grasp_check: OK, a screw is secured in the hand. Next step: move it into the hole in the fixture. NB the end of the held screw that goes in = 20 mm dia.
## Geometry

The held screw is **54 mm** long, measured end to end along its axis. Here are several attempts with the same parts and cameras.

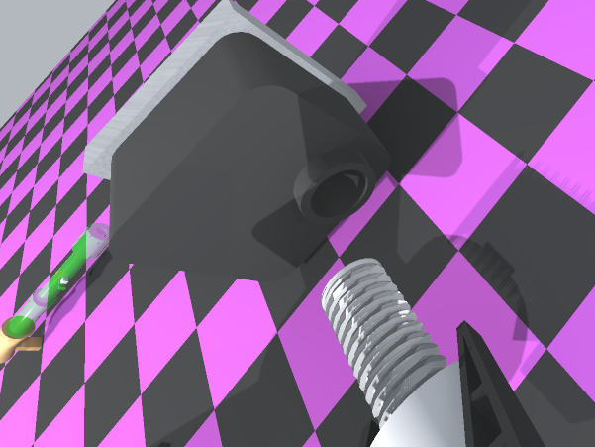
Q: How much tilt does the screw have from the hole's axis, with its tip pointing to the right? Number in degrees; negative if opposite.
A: -3.7

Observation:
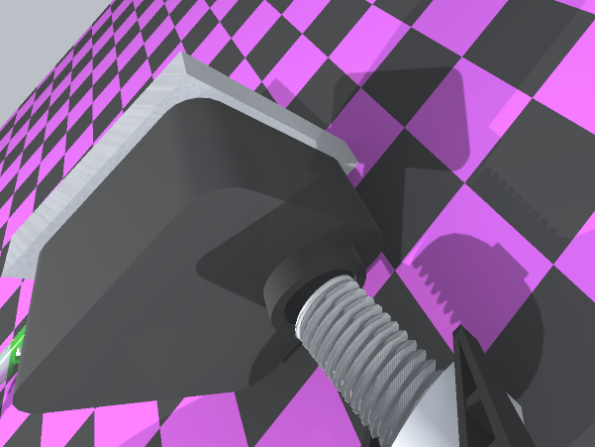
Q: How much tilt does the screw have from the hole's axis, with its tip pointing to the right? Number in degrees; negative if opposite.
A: -15.5

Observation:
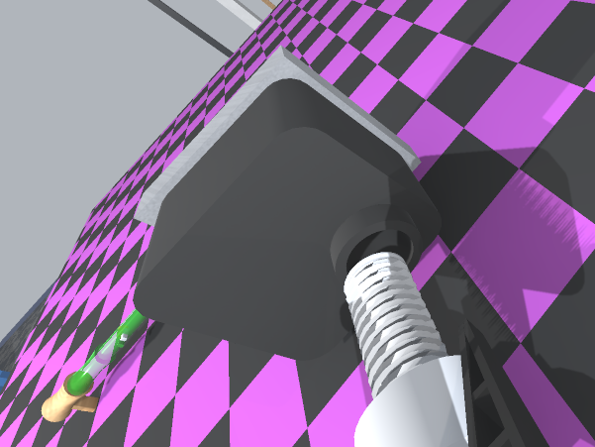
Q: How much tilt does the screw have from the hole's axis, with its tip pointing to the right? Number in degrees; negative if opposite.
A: 0.0

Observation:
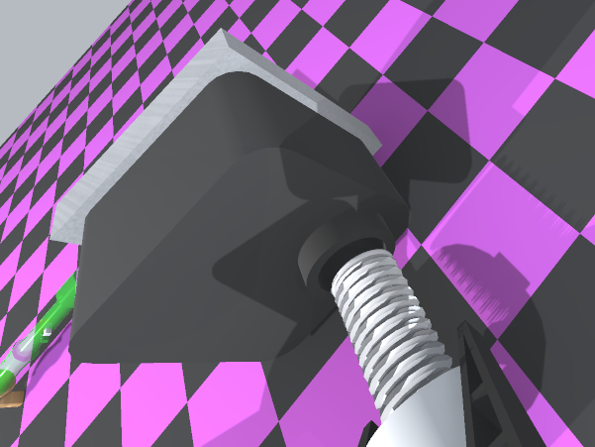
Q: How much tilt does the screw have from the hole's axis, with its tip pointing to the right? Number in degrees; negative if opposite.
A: 1.1

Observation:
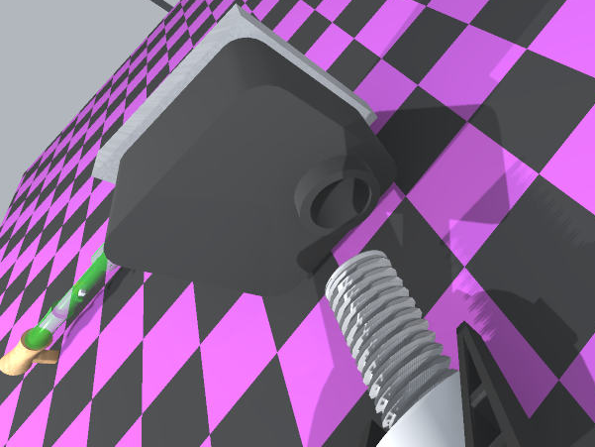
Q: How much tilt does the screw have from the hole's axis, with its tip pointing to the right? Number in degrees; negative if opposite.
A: -4.0

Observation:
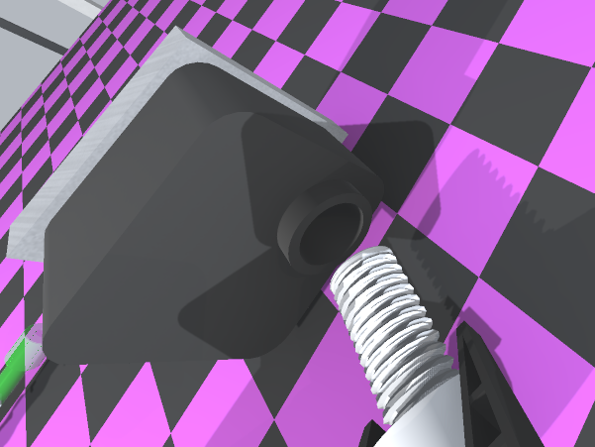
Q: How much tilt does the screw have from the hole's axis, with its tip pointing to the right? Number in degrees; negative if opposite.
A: 11.3

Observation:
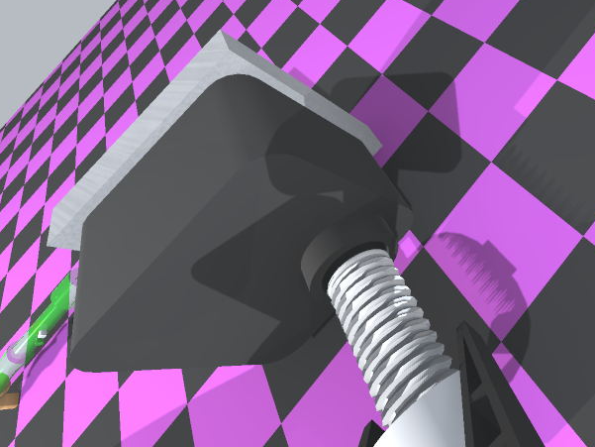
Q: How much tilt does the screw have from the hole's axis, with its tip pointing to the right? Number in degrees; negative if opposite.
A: 0.0

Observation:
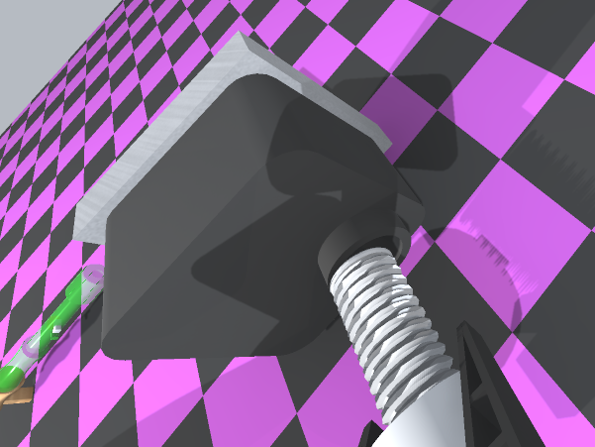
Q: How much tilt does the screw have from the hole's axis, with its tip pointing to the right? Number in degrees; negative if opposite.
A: 1.3
